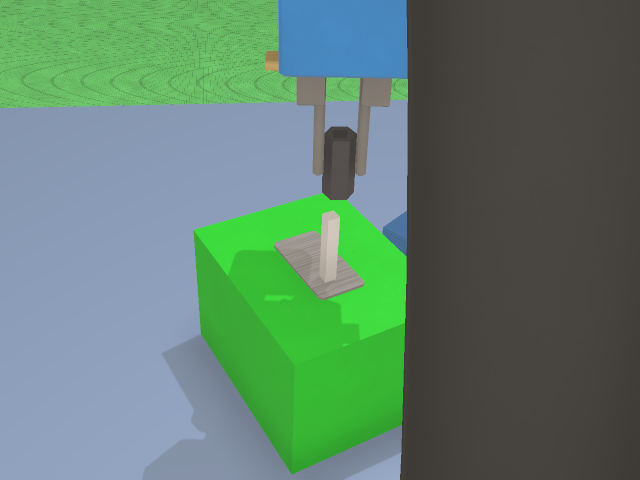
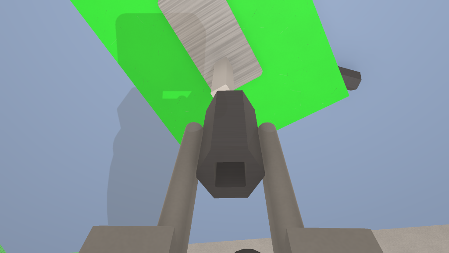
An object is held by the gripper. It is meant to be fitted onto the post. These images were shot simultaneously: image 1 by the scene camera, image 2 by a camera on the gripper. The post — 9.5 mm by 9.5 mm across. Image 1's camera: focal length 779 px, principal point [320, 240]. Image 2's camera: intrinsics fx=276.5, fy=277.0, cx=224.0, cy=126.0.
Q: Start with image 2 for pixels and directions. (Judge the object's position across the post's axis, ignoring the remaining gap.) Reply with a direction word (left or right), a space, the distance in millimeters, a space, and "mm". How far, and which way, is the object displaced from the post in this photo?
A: right 3.7 mm

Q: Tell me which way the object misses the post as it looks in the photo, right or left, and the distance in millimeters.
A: Right, 3.7 millimeters

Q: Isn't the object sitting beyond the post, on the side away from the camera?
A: No

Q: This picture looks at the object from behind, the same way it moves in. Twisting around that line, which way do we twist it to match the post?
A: Counterclockwise.

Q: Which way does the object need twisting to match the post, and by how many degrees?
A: Counterclockwise, 28°

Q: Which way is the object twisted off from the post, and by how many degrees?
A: Clockwise, 28°
